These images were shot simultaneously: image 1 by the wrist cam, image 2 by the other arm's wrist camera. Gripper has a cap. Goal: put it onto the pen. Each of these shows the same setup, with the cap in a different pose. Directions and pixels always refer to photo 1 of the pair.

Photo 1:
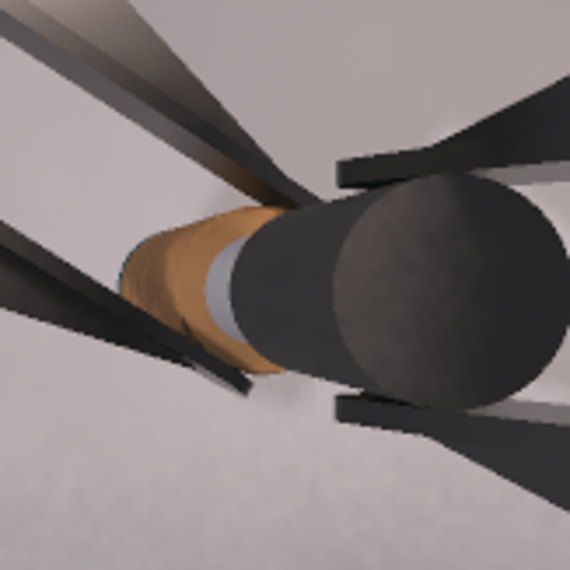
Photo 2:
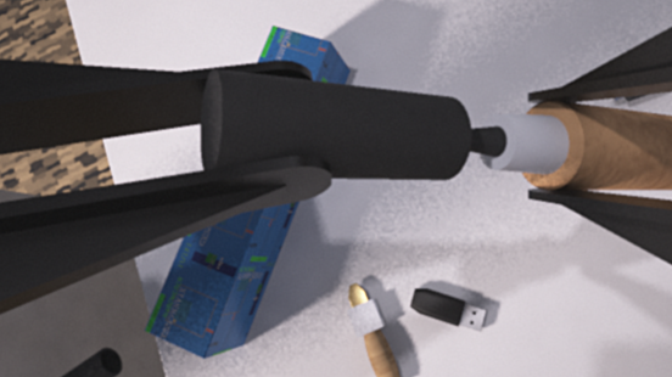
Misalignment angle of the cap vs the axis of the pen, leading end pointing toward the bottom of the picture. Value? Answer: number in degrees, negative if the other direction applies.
0
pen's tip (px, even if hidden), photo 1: (305, 290)
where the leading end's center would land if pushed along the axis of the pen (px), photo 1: (305, 290)

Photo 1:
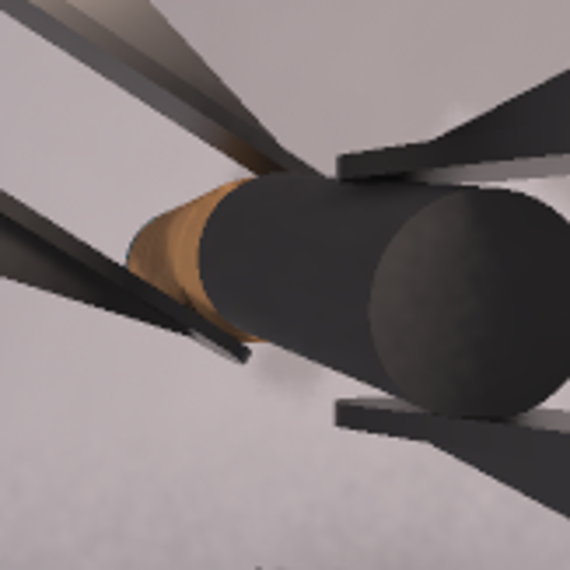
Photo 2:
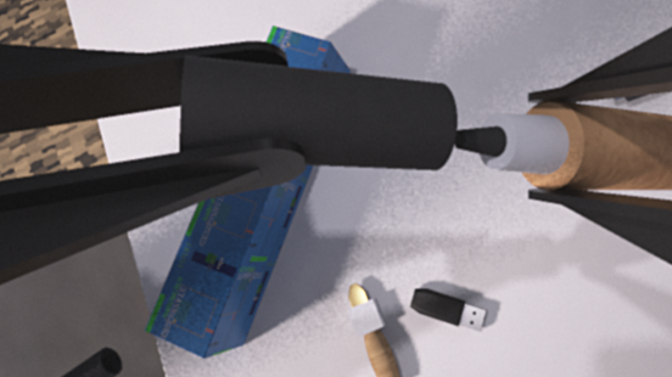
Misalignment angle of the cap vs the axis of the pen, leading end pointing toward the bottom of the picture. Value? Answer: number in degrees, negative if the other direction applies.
-6
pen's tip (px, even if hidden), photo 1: (298, 255)
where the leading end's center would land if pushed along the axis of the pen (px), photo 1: (265, 257)

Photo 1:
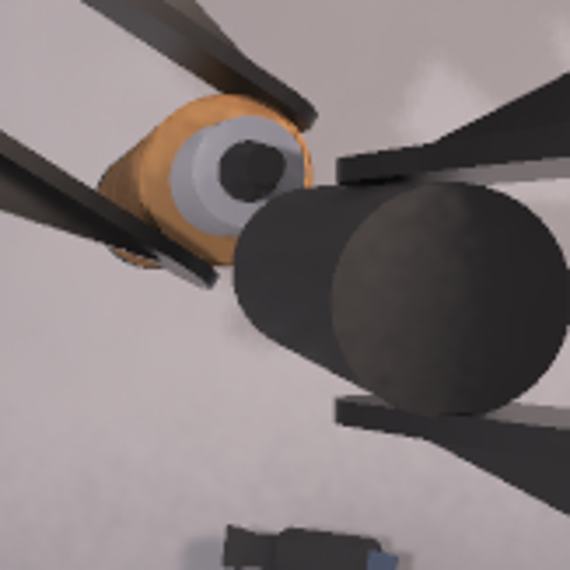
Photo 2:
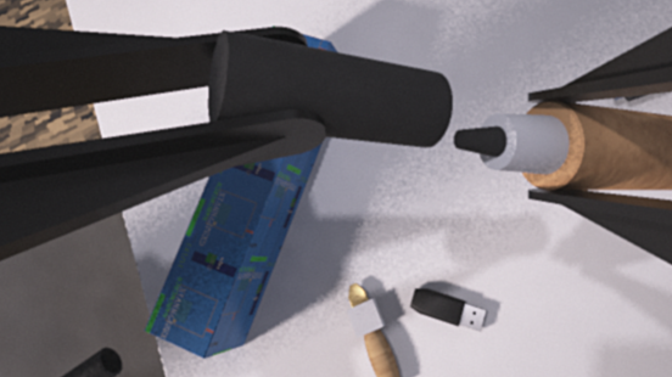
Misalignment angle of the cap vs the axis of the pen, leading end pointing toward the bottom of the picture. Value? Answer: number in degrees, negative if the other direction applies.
-3
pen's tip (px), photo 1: (265, 165)
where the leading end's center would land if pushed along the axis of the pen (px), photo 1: (313, 269)

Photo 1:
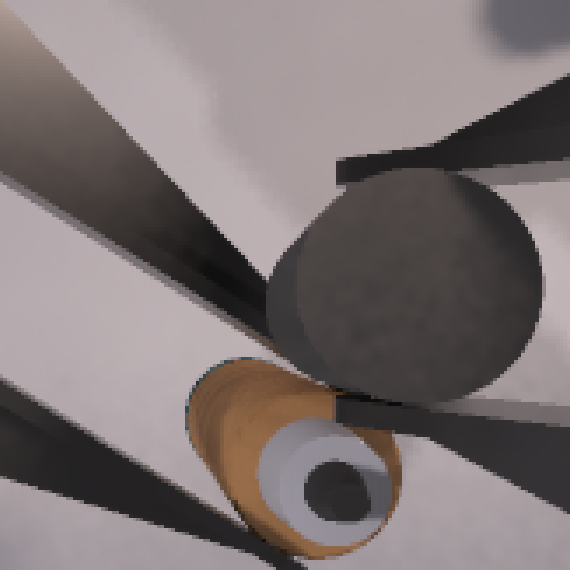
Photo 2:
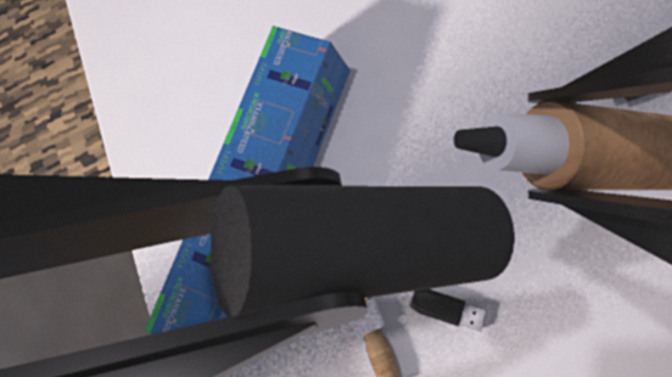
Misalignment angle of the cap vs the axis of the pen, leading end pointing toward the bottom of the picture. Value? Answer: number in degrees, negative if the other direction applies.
2
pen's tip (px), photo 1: (350, 503)
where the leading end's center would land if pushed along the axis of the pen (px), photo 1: (344, 304)

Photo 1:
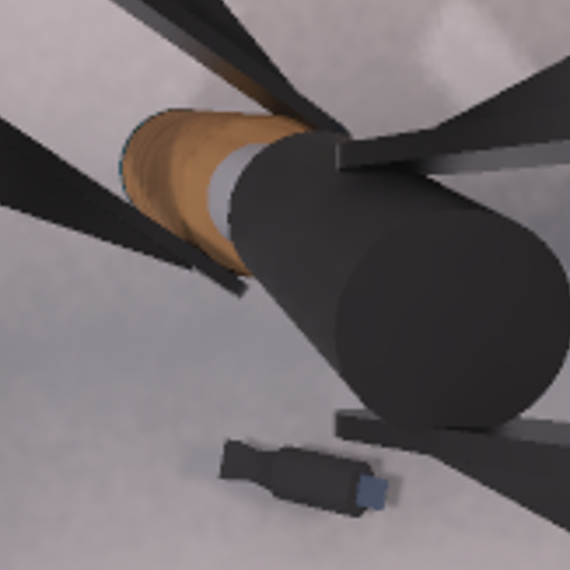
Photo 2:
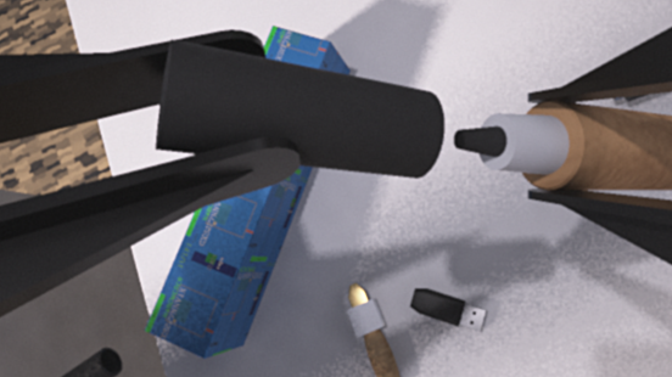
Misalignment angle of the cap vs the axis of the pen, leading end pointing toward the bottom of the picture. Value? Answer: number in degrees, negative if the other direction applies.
-6
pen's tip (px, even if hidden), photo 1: (304, 212)
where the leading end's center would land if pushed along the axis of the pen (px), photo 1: (290, 206)
